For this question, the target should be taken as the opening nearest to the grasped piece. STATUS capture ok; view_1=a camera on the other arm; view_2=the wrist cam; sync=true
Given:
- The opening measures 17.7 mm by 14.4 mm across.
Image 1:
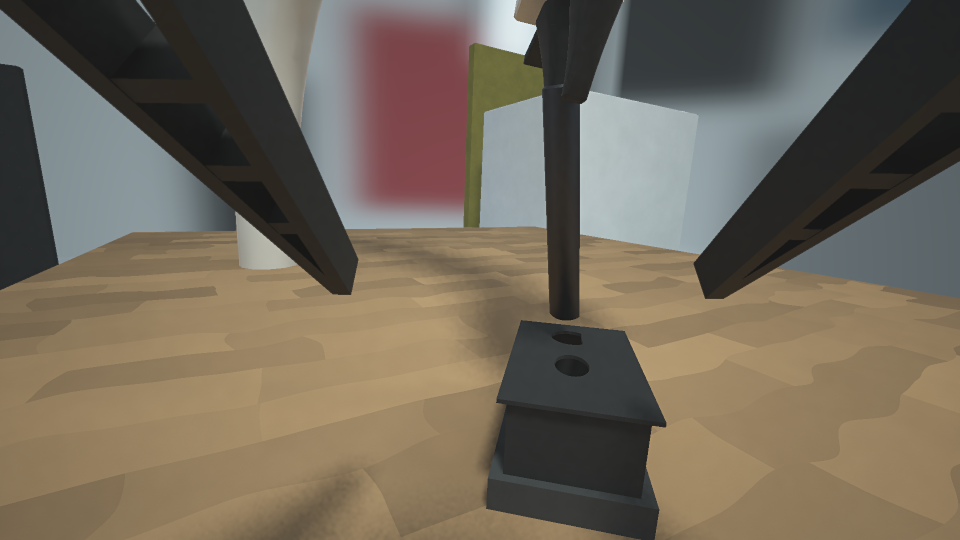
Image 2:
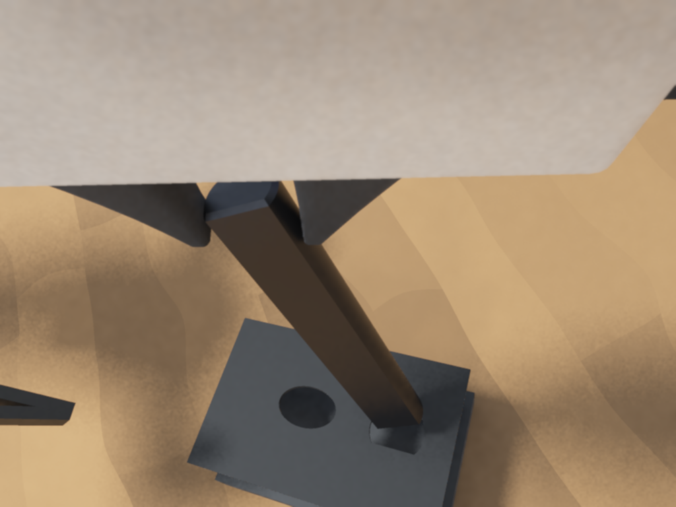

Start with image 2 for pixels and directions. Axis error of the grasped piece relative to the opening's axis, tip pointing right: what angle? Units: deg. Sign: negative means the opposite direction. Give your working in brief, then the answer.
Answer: Tip at (398, 413)
50 mm back along its center line: (337, 330)
If it were straight, that would be at (376, 357)
The difference has a component of 39.6 px left
At about 4.24 px/mm, that's 39.6 / 4.24 = 9.3 mm
Its tail end leans asin(9.3 / 50) = 11° that way, so its tip points right
Answer: 11

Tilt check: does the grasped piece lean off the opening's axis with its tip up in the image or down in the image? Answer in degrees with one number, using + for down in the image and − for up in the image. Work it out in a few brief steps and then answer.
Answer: Tip at (398, 413)
50 mm back along its center line: (337, 330)
If it were straight, that would be at (376, 357)
The difference has a component of 32.3 px up in the image
At about 4.04 px/mm, that's 32.3 / 4.04 = 8.0 mm
Its tail end leans asin(8.0 / 50) = 9° that way, so its tip points down in the image
Answer: 9

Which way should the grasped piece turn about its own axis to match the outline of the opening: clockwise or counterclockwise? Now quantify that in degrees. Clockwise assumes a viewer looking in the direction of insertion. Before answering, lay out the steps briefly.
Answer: Across its tip, its midline runs from (377, 416) to (420, 411)
Matched to the opening, that would run from (378, 409) to (419, 417)
So it's rolled about 17° counterclockwise
Answer: Clockwise, 17°

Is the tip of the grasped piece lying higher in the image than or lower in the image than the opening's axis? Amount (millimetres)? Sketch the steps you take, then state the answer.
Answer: Tip at (398, 413), opening at (396, 431)
Gap along the axis ≈ 11.6 mm
Pushed straight in, it lands at (402, 423)
Its miss has a component of 7.7 px up in the image
Scale that way ≈ 3.21 px/mm
Offset = 7.7 / 3.21 = 2.4 mm
Answer: Higher, 2.4 mm
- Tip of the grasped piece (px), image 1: (566, 313)
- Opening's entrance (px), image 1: (570, 337)
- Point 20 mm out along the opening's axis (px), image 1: (573, 297)
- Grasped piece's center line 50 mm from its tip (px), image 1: (564, 211)
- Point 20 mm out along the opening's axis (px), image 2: (389, 415)
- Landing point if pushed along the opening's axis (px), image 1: (564, 336)
